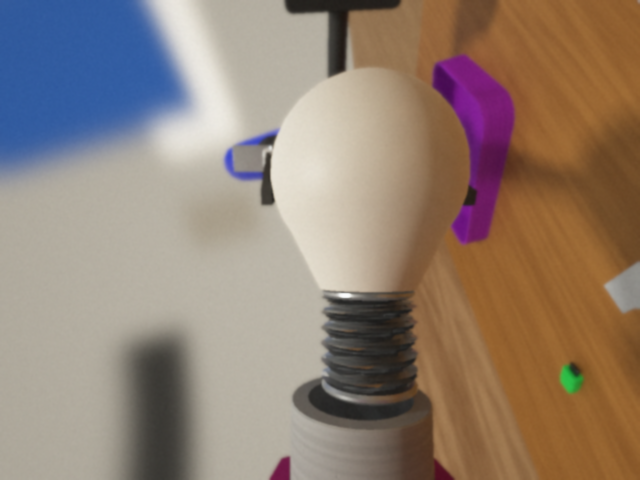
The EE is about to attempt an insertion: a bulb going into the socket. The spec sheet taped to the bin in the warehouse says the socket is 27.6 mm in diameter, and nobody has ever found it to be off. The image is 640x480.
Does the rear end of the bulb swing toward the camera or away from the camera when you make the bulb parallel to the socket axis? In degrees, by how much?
Toward, 0.7 degrees
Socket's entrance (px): (360, 396)
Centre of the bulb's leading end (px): (369, 387)
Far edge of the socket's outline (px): (360, 378)
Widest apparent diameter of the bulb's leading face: 90 px
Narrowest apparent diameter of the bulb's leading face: 32 px
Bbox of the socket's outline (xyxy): [308, 378, 413, 420]
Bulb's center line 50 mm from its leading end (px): (366, 201)
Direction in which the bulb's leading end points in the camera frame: [0.00, 1.00, -0.08]
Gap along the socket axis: 2 mm
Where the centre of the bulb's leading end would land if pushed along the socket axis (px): (369, 395)
